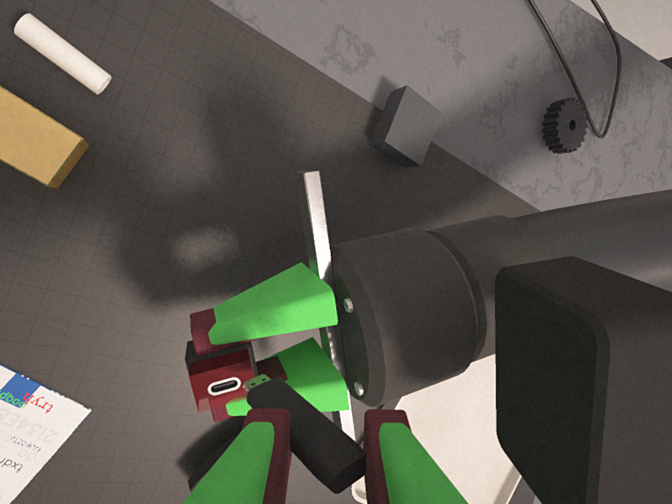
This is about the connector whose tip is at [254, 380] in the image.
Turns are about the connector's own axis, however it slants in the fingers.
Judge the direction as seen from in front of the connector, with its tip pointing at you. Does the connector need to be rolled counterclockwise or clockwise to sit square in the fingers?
counterclockwise
